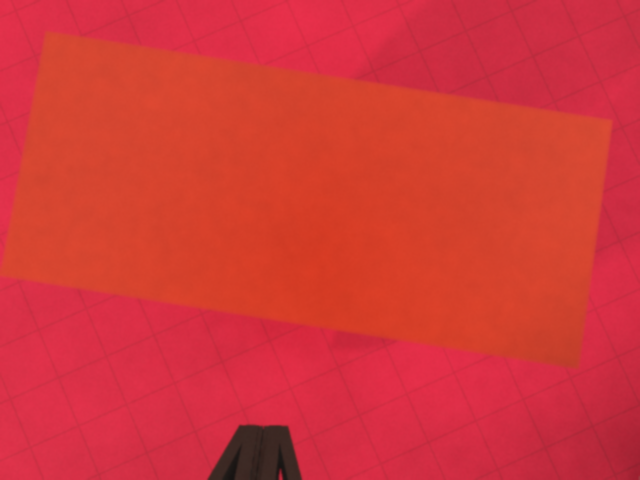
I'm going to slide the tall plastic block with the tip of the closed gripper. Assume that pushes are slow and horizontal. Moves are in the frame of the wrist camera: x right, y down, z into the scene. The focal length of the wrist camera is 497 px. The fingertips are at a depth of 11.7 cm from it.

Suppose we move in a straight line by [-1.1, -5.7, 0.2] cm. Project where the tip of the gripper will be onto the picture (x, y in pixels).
[221, 195]

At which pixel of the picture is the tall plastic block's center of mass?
[314, 231]

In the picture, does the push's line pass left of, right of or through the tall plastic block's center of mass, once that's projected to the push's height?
Left of it

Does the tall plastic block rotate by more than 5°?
Yes

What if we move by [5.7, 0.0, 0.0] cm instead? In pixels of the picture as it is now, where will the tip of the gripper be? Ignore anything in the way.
[504, 436]

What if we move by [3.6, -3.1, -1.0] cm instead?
[424, 311]

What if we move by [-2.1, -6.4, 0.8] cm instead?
[186, 171]
